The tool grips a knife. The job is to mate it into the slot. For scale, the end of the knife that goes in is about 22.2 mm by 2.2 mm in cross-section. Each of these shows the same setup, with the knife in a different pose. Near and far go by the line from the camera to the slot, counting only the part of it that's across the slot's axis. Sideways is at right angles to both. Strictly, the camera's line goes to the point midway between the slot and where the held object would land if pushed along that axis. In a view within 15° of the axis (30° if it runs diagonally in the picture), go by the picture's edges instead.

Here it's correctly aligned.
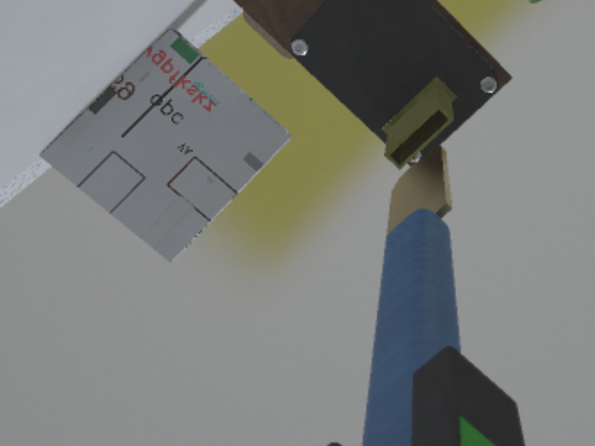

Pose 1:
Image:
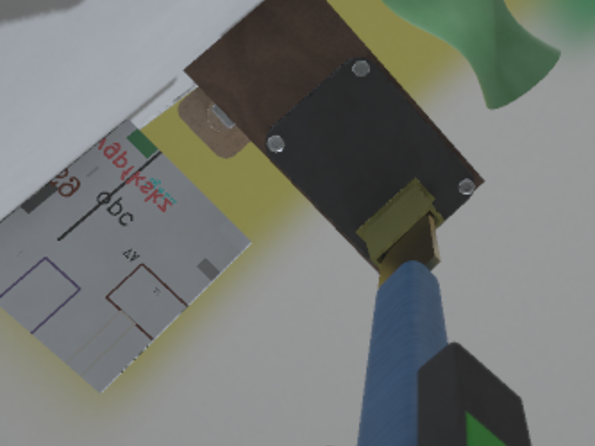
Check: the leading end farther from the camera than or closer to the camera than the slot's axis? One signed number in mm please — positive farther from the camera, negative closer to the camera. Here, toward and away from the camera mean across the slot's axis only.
-5.9
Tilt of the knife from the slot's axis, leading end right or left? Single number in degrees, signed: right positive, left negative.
7
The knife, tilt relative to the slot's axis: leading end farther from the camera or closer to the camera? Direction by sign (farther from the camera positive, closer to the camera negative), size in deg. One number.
6
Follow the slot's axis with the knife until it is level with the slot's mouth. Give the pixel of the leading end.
[402, 225]

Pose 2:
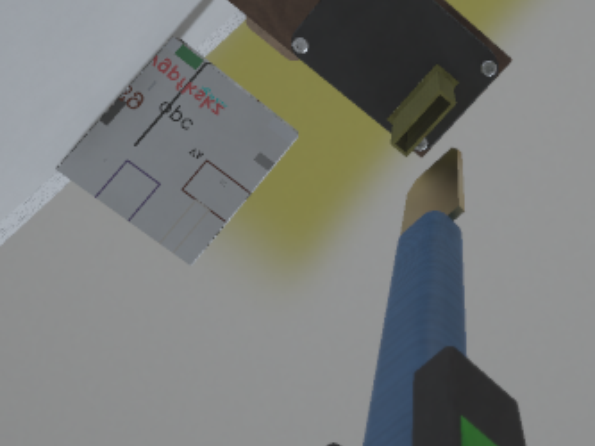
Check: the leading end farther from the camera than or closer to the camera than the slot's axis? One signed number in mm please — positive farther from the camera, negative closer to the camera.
4.8
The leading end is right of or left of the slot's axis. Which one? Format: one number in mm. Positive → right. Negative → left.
3.7
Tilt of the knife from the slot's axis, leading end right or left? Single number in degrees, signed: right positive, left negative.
3
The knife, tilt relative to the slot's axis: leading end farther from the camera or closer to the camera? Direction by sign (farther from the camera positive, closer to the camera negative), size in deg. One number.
1
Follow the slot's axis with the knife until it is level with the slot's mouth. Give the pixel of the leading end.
[433, 136]

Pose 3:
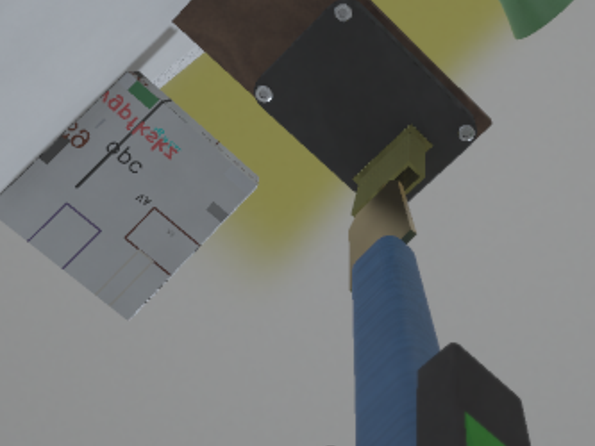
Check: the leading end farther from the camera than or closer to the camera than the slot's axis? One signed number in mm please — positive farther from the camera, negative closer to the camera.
-0.6
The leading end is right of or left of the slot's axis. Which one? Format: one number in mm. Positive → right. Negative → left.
-4.3
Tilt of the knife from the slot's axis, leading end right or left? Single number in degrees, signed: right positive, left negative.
-6
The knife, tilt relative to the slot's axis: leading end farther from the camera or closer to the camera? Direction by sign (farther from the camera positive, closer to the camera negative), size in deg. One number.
7
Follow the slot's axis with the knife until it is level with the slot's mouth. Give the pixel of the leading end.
[375, 192]

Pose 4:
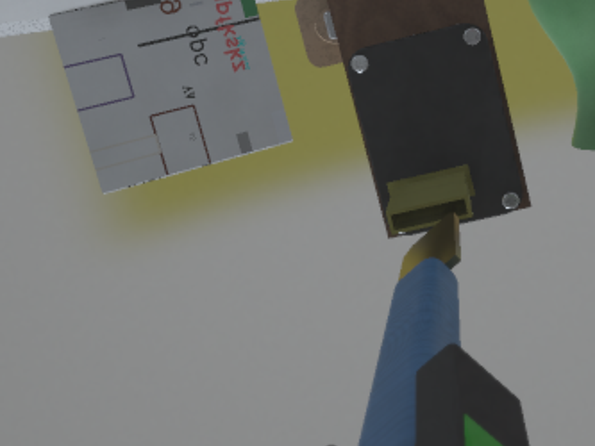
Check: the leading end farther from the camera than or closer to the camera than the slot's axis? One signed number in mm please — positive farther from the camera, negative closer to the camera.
5.0
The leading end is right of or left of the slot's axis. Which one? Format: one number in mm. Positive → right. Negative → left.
1.1
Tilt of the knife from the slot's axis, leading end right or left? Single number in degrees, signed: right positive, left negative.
1
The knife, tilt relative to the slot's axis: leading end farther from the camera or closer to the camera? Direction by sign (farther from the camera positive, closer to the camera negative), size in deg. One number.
3
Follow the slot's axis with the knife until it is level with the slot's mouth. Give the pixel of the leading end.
[431, 229]
